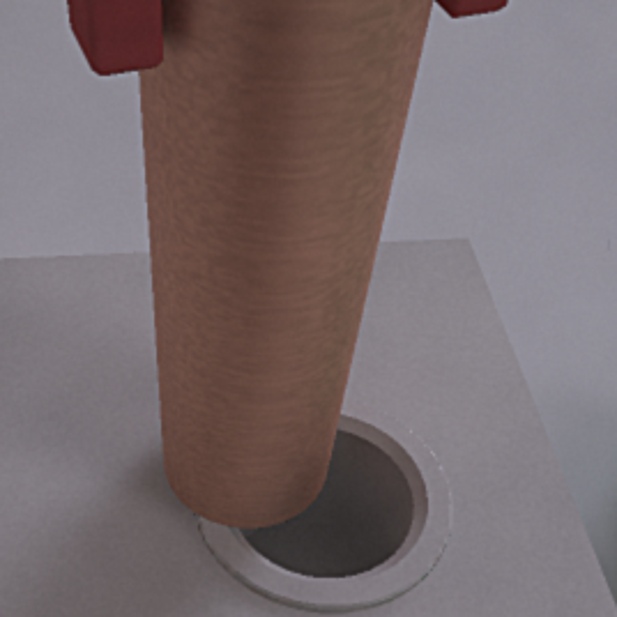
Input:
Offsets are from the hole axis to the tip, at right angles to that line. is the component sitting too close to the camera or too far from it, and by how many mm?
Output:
too far from the camera, 3.6 mm
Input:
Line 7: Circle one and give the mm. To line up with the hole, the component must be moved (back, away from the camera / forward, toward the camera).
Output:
Forward, toward the camera, 3.6 mm
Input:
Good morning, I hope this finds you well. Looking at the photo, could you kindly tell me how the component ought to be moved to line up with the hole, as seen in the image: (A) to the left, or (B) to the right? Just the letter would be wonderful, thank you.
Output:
B
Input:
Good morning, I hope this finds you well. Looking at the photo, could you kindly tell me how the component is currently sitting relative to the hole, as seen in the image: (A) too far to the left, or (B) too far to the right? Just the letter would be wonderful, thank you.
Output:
A
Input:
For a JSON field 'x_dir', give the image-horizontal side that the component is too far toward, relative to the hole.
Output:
left
